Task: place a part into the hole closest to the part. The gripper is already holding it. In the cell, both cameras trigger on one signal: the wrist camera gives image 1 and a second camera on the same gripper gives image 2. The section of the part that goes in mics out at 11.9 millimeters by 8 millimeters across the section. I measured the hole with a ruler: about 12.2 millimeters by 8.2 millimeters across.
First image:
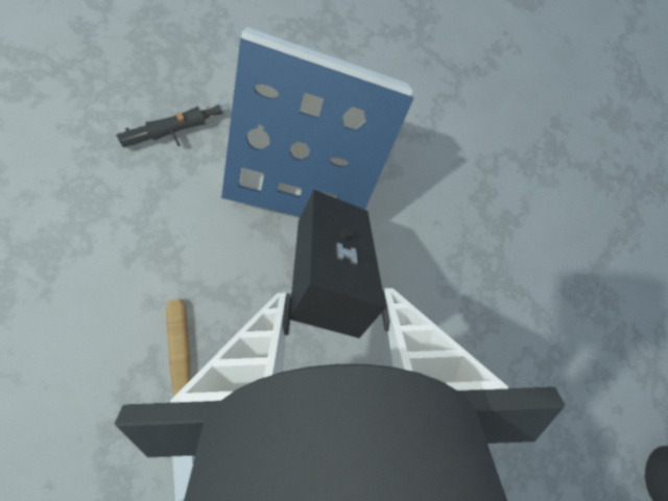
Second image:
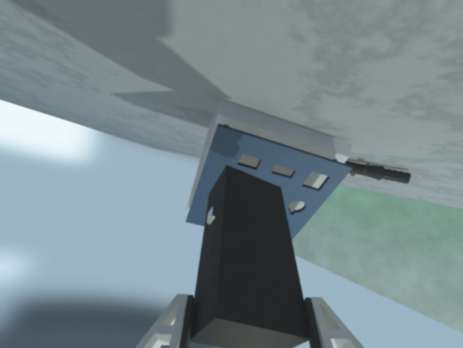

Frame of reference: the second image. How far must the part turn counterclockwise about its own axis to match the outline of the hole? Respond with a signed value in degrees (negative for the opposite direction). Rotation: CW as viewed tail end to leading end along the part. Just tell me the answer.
+8
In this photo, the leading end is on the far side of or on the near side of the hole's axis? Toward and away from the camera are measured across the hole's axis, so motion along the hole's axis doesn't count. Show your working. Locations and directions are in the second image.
The second image: leading end at [244, 177], hole at [249, 162]
The first image: leading end at [332, 205], hole at [326, 199]
Let g be the gap along the axis, d the offset away from the second image's camera, and s the offset to the right in the second image
s ≈ -3.4 mm
In the second image it looks 8.4 mm out along the axis: 0.59 g + 0.81 d + 0.02 s = 8.4
In the first image it looks 3.2 mm out along the axis: 0.52 g - 0.85 d + 0.08 s = 3.2
Solving: g = 10.8 mm, d = 2.6 mm
Answer: Far side
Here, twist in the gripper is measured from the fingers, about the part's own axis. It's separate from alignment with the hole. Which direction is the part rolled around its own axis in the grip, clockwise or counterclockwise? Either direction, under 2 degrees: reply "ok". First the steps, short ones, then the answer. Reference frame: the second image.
Across its leading end, its midline runs from [235, 173] to [252, 181]
Square in the fingers, that would run from [233, 177] to [254, 177]
So it's rolled about 27° clockwise
Answer: Clockwise
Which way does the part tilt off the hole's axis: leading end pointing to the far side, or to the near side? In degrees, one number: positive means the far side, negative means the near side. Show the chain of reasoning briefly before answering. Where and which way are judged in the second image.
If it were straight, the part would be seen about 40° from end-on
It's seen about 40° from end-on
Its tail end leans 40 - 40 = 0°
Answer: 0
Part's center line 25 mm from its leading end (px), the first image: [333, 232]
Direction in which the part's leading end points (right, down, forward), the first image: [-0.03, -0.64, 0.77]
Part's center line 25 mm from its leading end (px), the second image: [244, 211]
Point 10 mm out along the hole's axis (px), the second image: [249, 172]
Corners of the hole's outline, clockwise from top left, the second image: [242, 153], [261, 159], [256, 170], [237, 164]
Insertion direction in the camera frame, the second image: [0.02, -0.63, 0.78]
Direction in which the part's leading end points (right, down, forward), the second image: [0.02, -0.63, 0.78]
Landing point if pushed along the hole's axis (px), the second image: [243, 165]
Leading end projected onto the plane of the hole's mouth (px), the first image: [331, 195]
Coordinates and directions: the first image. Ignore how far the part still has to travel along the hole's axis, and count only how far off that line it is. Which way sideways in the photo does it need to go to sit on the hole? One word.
left
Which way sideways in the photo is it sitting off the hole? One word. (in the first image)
right
